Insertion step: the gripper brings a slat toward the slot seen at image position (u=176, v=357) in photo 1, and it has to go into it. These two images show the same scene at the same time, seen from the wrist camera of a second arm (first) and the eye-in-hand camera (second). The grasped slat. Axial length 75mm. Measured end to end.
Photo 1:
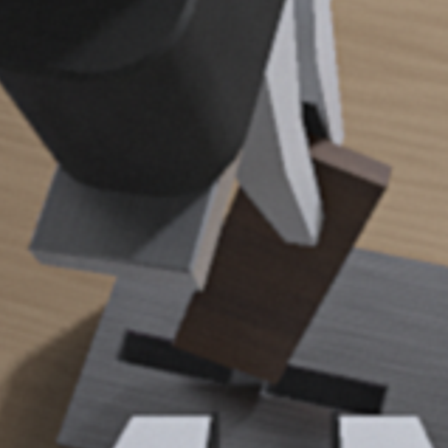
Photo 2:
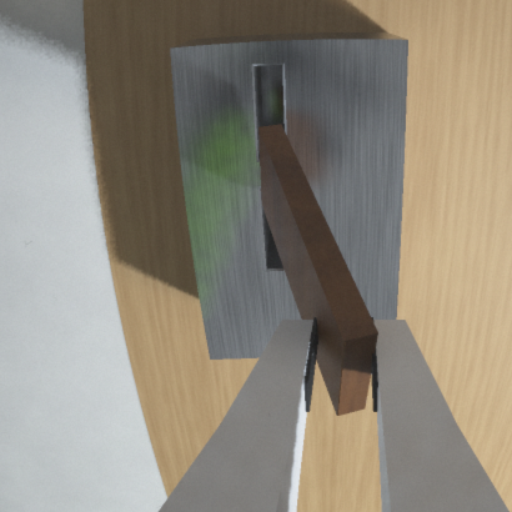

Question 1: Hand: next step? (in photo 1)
Swing the slat's rear end 21° left and 4° to the near side, pivoting on its leading end. Shift the slat 12 mm left and 6 mm to the far side. Then push it straight in.
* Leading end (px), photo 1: (226, 355)
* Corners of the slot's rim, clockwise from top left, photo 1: (126, 330), (236, 354), (227, 384), (116, 359)
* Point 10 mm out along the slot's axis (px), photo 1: (171, 339)
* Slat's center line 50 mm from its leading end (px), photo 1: (290, 227)
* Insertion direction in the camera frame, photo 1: [0.03, 0.48, 0.88]
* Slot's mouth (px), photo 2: (269, 113)
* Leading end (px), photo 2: (270, 165)
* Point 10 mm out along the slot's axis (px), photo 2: (268, 120)
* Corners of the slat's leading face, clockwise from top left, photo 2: (258, 126), (281, 123), (282, 200), (261, 203)
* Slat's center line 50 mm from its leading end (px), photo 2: (319, 289)
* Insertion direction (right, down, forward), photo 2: [-0.11, -0.47, 0.88]
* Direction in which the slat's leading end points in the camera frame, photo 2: [-0.33, -0.68, 0.66]
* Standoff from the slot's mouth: 8 mm
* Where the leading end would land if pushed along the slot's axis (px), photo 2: (271, 157)
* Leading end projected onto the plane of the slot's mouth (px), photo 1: (229, 368)

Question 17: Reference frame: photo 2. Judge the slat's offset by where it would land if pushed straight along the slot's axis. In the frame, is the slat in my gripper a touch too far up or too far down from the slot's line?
down
